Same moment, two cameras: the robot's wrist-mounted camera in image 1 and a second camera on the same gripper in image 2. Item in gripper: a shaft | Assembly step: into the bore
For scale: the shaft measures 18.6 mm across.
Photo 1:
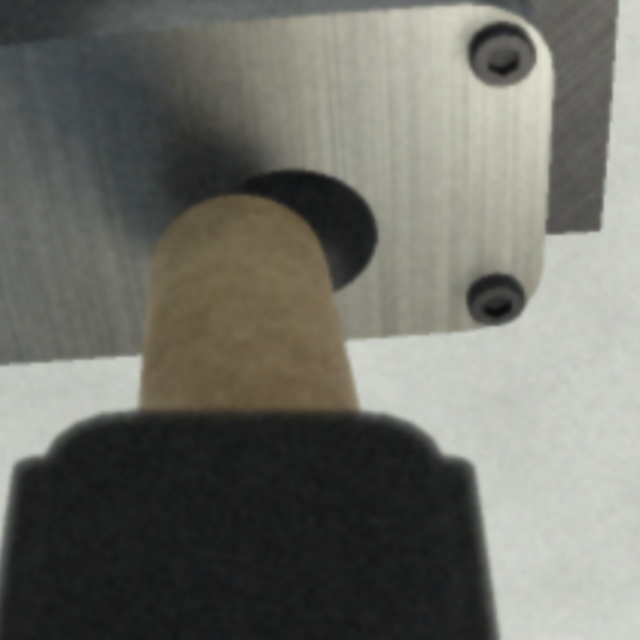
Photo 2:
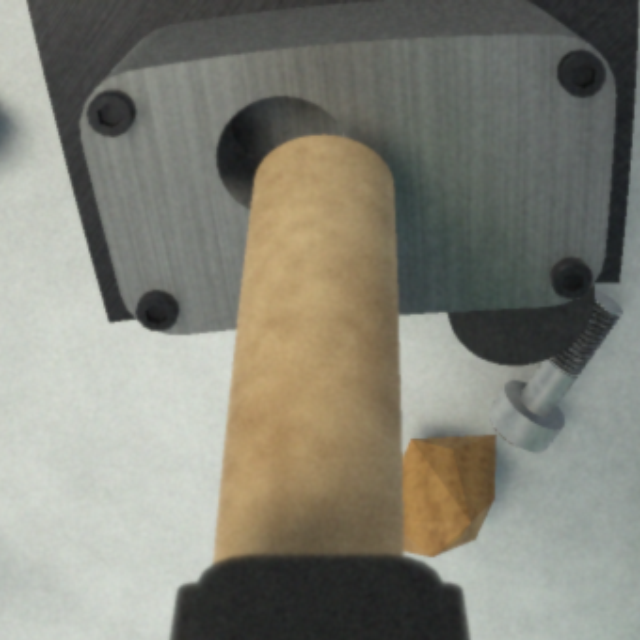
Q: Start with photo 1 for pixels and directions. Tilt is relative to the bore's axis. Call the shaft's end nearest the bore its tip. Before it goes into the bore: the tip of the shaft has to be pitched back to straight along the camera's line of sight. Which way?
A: Toward the lens
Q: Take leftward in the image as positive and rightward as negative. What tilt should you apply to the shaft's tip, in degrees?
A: -2°
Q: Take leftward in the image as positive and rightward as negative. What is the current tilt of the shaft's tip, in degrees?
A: 2°
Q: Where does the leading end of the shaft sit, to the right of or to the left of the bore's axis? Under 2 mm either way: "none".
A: left
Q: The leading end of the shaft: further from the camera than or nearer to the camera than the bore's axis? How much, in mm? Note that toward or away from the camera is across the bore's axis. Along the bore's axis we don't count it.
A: nearer, 1 mm
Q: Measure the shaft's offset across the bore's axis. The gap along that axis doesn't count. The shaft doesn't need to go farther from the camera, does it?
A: Yes, it does.
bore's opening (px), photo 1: x=291, y=238
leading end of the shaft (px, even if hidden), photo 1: x=238, y=272
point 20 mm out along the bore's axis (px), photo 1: x=297, y=367
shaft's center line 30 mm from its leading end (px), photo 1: x=247, y=402
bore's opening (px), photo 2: x=282, y=158
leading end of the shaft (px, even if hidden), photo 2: x=324, y=179
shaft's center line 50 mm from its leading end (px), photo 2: x=310, y=511
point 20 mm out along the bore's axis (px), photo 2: x=276, y=213
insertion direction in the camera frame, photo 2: [0.00, -0.69, 0.72]
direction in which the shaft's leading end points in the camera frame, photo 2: [0.03, -0.89, 0.45]
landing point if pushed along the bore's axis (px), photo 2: x=324, y=163
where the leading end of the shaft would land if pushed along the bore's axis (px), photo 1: x=238, y=233
